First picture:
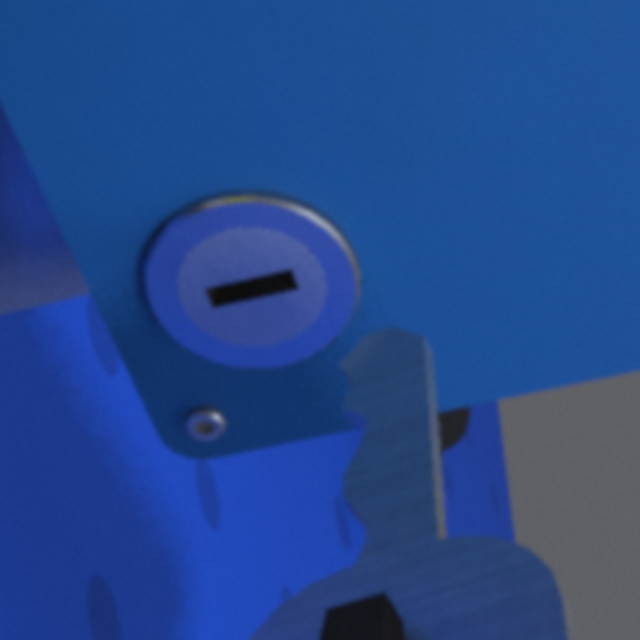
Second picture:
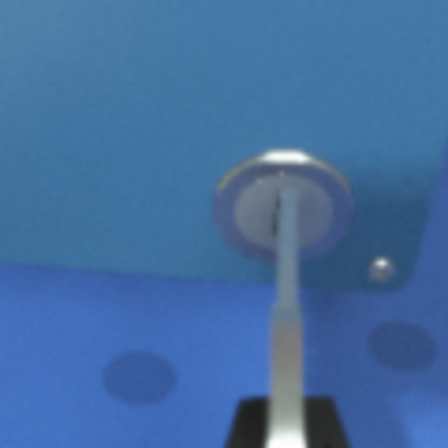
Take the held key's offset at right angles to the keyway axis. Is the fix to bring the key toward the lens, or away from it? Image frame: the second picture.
Away from the lens, 14 mm.

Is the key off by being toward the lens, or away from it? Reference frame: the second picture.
Toward the lens, 14 mm.

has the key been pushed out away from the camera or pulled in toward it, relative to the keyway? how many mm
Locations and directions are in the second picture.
pulled in toward the camera, 14 mm

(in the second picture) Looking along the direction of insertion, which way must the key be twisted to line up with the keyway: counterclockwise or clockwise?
clockwise

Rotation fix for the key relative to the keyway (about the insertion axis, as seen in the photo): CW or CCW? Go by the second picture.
CW

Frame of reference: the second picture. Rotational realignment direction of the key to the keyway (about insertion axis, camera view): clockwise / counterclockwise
clockwise

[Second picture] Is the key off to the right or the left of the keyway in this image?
The right

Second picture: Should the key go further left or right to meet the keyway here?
left

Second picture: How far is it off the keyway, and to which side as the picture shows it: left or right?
1 mm to the right

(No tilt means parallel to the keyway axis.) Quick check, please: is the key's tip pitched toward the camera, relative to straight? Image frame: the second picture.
No
